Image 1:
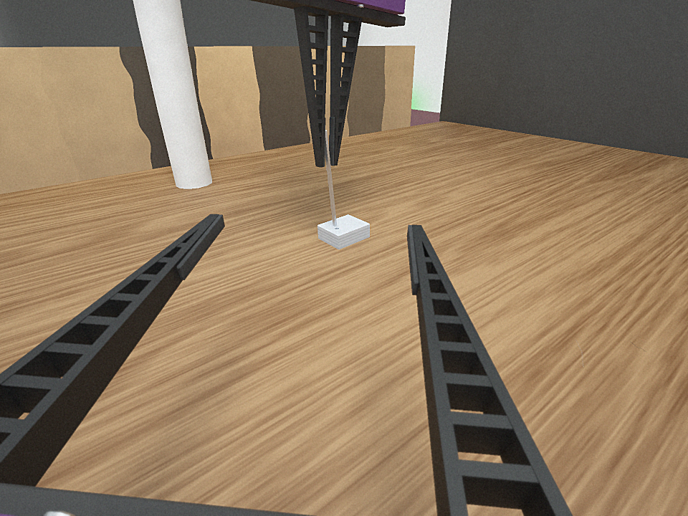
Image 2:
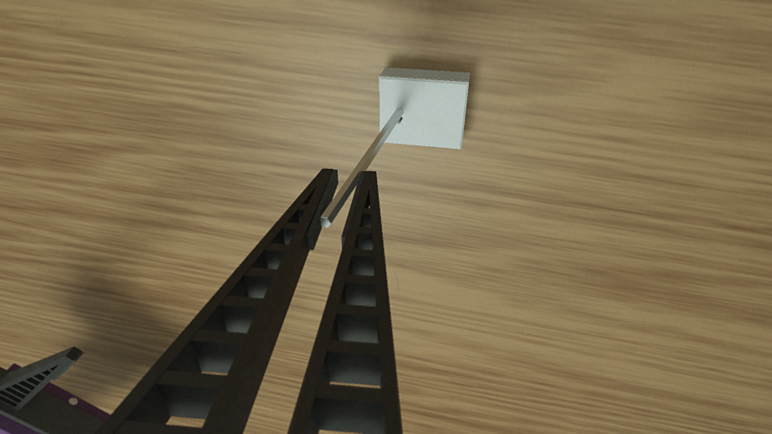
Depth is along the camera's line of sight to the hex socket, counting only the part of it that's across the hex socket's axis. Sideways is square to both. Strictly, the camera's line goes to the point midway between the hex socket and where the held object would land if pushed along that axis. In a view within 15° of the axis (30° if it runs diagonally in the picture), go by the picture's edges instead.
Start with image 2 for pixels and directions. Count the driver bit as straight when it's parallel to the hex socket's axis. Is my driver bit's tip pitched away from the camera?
No.

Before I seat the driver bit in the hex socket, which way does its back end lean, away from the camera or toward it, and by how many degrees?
Away from the camera, by 3 degrees.

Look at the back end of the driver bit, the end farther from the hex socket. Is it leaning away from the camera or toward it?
Away

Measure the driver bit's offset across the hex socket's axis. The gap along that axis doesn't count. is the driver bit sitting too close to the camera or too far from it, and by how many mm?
too close to the camera, 3.9 mm

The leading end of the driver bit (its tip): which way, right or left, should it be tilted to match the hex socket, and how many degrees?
Left, 5°
